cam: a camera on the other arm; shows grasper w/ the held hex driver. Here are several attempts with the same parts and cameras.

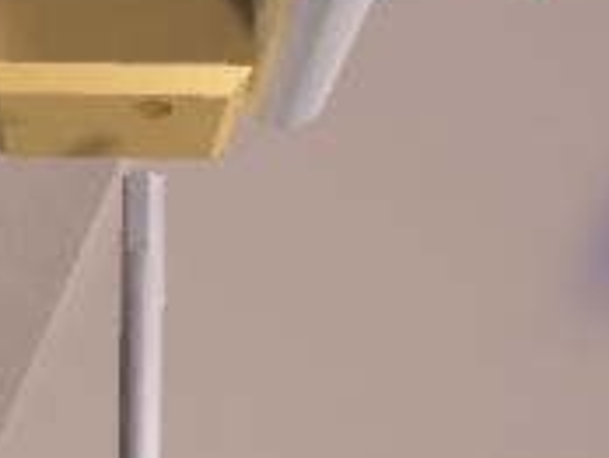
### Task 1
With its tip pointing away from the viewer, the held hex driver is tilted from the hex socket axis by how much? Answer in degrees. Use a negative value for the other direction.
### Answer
-2
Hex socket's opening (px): [150, 109]
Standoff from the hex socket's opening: 6.9 mm

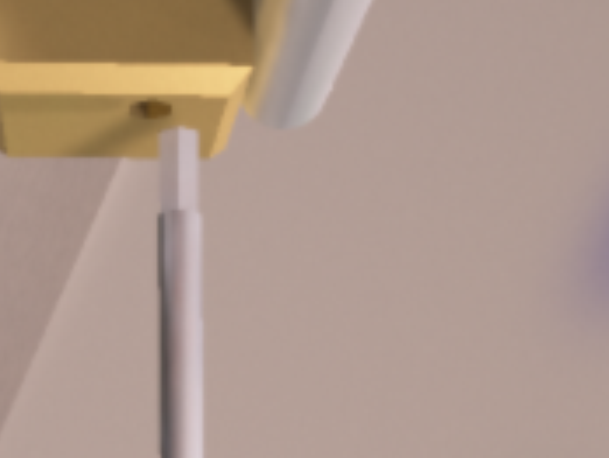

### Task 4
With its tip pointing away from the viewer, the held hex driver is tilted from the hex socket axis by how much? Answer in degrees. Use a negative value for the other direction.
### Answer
0
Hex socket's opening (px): [150, 109]
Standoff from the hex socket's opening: 3.7 mm

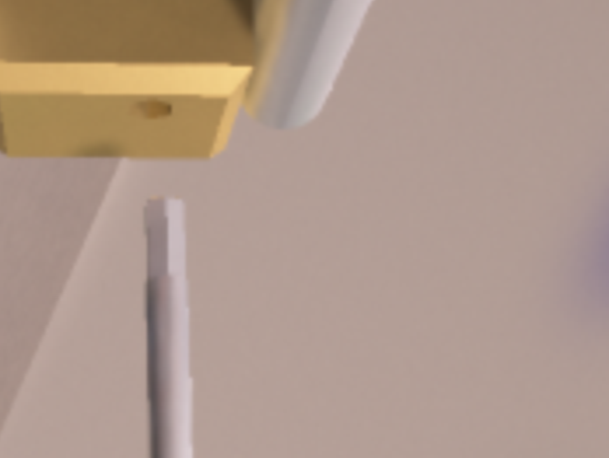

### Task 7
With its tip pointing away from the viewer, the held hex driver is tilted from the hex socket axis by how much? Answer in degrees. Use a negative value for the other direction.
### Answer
3
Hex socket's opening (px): [150, 109]
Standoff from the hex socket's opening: 10.5 mm

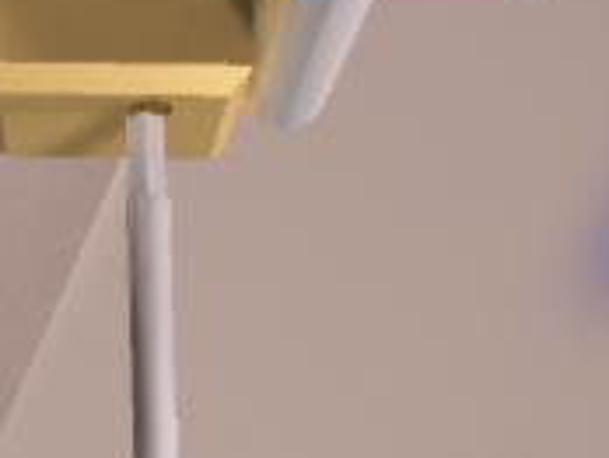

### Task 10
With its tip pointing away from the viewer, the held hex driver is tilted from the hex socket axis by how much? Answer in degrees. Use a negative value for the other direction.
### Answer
0
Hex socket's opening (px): [150, 109]
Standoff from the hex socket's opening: 1.7 mm

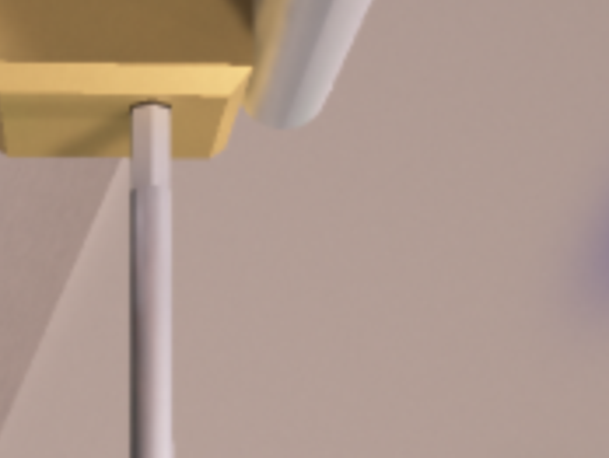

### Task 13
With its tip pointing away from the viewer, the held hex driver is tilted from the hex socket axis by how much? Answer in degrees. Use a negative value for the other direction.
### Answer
0
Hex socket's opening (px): [150, 109]
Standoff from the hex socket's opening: 0.1 mm

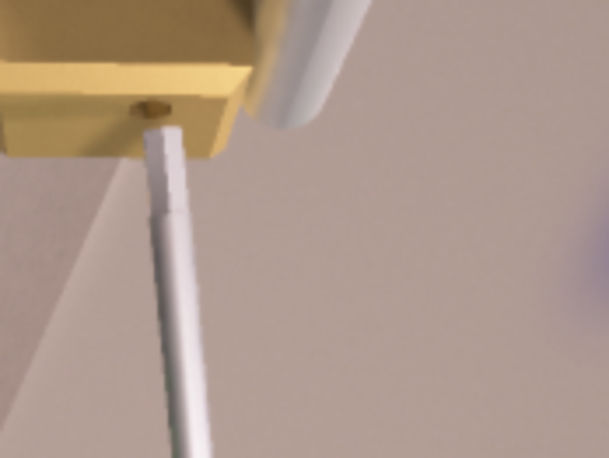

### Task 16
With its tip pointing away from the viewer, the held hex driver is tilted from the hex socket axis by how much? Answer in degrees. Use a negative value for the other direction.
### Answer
-15
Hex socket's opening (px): [150, 109]
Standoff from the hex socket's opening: 2.7 mm

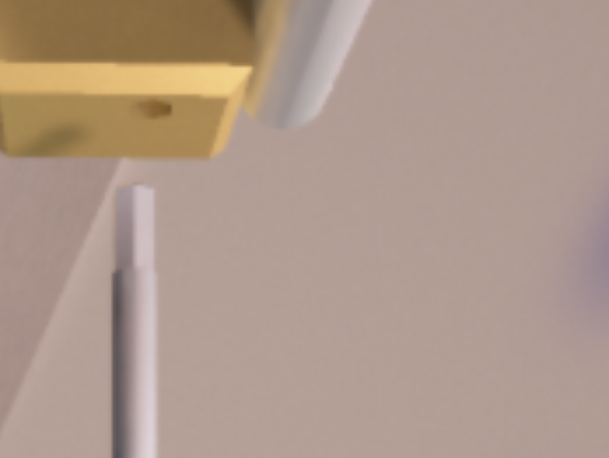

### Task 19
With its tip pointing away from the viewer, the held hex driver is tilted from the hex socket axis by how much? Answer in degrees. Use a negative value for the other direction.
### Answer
0
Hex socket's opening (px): [150, 109]
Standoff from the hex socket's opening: 11.1 mm

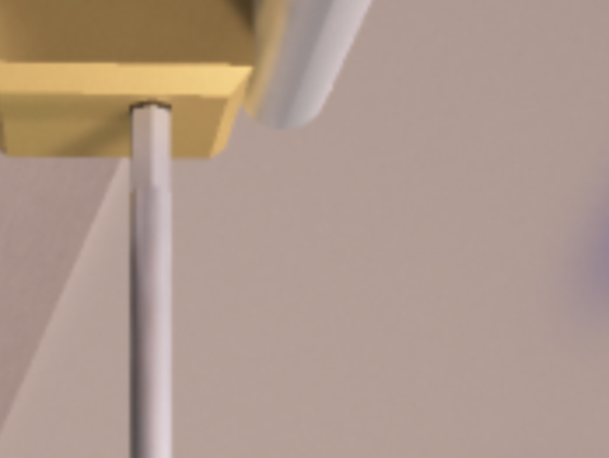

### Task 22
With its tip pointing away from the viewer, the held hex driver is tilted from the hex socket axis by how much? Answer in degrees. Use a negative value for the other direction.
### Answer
0
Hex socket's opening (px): [150, 109]
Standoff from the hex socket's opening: 0.2 mm
